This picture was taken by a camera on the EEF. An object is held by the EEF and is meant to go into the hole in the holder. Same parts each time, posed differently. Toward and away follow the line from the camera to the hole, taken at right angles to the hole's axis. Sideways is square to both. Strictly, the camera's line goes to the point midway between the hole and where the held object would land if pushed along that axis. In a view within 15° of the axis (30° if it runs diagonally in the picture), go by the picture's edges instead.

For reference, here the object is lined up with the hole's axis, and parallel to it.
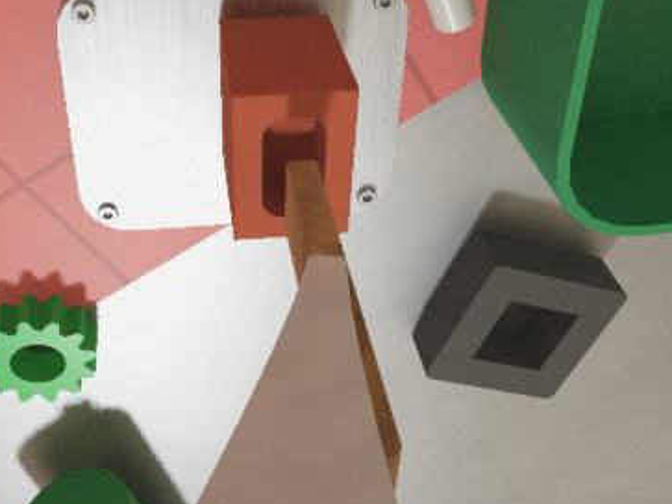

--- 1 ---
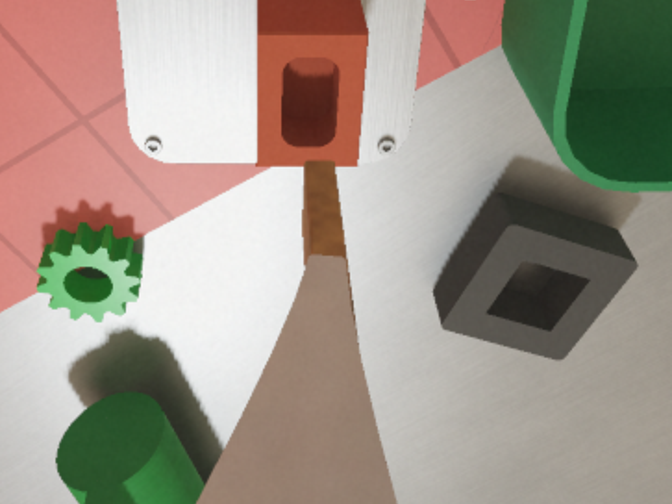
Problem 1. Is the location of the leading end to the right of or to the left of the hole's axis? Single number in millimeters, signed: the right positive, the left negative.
-0.3
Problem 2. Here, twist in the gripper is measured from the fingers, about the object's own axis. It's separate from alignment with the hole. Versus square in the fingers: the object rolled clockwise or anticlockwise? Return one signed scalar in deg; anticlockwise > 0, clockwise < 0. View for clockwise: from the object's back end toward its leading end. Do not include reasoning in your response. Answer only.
0
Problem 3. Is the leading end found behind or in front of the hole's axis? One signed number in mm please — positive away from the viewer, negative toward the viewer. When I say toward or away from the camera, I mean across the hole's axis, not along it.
-0.5
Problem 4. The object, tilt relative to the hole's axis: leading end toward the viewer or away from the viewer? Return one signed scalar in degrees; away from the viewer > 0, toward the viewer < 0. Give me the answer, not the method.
0
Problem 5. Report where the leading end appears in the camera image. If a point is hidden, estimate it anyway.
(317, 192)

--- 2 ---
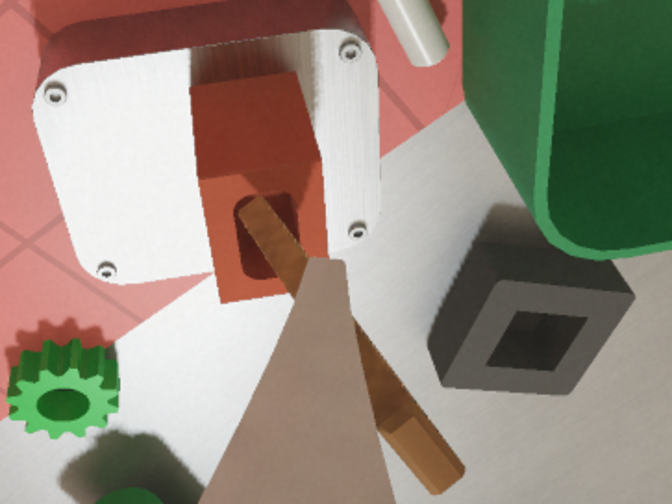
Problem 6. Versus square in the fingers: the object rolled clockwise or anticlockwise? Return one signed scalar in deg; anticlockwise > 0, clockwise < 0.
30
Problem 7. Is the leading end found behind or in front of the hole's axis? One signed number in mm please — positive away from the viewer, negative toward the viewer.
-5.6
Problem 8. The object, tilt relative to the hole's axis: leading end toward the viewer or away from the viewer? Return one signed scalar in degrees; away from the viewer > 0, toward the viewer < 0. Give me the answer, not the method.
12
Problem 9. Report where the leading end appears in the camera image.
(269, 229)

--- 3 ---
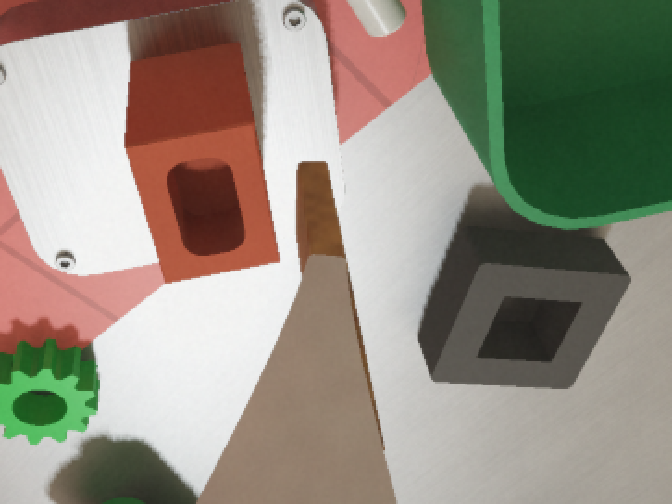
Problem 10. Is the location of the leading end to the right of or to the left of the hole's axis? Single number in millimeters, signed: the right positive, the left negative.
17.3
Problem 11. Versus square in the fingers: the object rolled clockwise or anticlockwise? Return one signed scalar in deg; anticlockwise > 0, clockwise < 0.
0
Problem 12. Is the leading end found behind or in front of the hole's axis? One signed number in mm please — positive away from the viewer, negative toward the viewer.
-1.8
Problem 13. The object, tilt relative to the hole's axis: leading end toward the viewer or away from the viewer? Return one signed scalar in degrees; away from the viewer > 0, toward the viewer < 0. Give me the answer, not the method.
1
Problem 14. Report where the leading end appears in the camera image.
(310, 193)

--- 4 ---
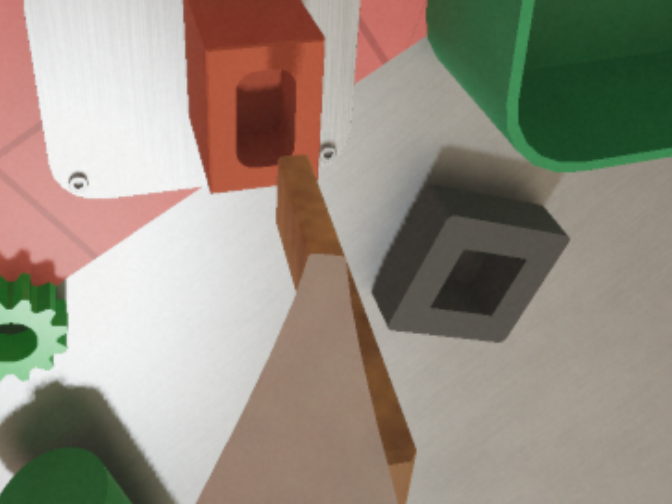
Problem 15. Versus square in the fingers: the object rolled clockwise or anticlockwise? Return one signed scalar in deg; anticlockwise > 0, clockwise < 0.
0
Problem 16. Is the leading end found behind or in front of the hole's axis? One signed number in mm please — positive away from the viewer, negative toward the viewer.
1.9
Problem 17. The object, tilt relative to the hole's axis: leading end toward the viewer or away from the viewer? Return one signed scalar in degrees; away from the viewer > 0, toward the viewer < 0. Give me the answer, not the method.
-1
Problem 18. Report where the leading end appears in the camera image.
(290, 187)

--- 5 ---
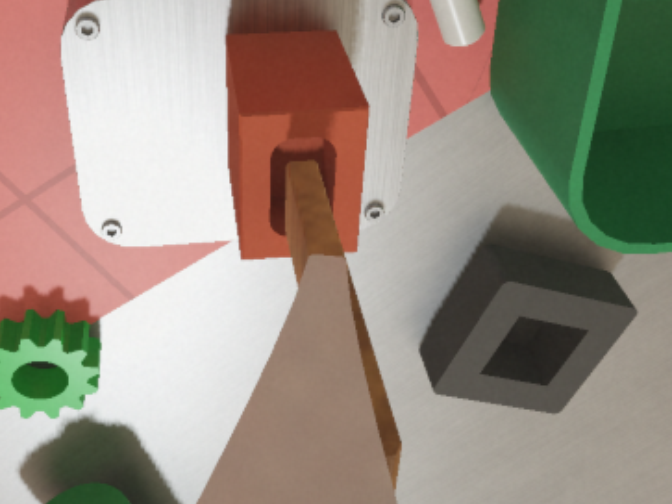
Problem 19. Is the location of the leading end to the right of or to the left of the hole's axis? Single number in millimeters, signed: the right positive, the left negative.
-0.6
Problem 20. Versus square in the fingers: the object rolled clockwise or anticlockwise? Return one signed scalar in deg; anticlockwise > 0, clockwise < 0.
0
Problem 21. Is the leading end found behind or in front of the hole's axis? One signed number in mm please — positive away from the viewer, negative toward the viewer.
-1.1
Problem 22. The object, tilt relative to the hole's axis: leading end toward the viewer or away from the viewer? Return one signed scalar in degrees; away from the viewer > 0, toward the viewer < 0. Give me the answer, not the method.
0
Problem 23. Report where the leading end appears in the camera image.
(299, 193)

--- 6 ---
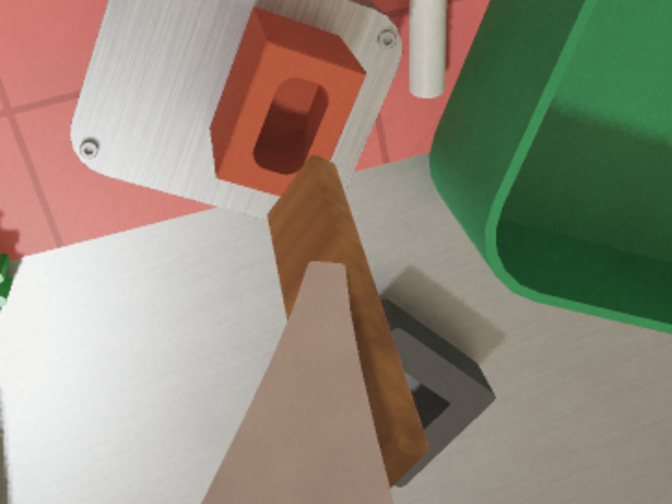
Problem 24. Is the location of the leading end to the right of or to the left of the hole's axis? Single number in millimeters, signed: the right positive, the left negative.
-2.1
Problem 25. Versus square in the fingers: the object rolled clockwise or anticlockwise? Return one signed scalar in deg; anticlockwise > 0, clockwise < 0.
-31
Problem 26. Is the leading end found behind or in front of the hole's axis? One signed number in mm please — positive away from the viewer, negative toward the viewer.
-2.0
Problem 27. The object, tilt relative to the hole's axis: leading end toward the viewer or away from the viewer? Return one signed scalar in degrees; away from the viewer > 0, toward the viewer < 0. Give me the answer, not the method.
-10
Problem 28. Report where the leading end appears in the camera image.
(300, 187)

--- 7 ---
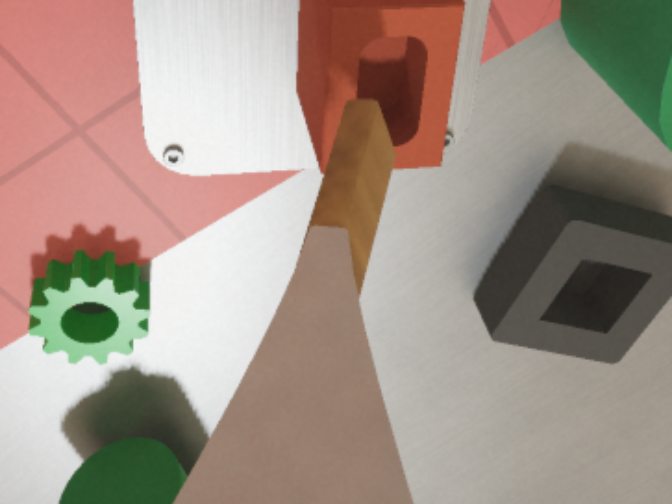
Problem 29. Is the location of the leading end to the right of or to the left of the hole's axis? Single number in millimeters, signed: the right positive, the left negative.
-4.2
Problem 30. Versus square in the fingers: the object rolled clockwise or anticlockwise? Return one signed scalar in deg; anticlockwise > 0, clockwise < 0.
12
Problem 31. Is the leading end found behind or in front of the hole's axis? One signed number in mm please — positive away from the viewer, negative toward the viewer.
-2.0
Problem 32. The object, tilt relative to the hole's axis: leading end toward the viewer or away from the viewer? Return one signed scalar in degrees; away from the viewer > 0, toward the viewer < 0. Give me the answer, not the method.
-14
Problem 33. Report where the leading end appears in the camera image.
(373, 124)
